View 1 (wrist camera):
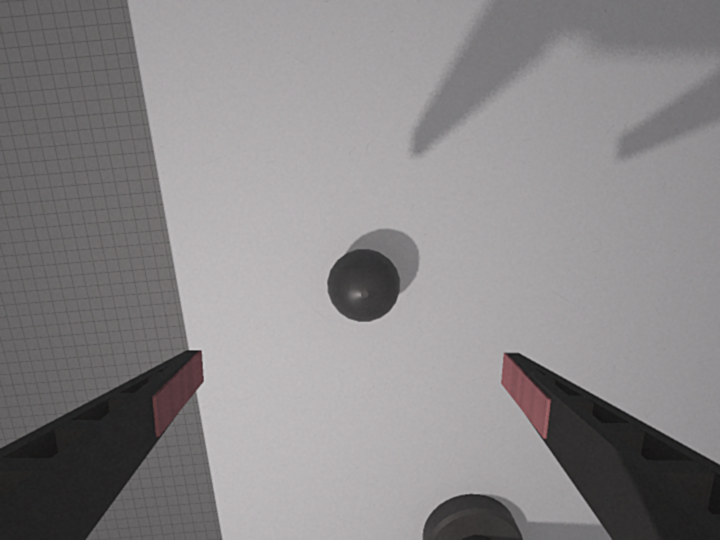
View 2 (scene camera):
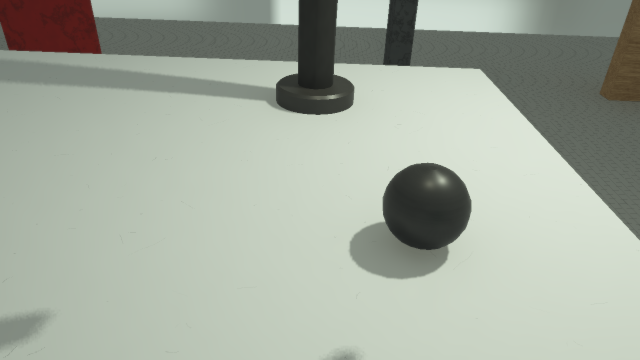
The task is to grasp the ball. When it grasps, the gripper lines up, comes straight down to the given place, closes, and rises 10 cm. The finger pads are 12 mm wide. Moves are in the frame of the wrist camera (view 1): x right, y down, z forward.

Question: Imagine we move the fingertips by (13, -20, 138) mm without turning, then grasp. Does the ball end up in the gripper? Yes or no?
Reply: No

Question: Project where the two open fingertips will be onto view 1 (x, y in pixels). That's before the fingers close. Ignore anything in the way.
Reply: (301, 288) and (448, 290)

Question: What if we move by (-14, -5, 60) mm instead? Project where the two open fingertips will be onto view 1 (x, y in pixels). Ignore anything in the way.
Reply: (225, 326) and (430, 328)

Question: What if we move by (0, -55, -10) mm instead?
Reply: (190, 199) and (513, 204)

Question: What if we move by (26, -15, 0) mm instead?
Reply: (278, 322) and (576, 325)

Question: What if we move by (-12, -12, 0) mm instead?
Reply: (168, 329) and (467, 332)
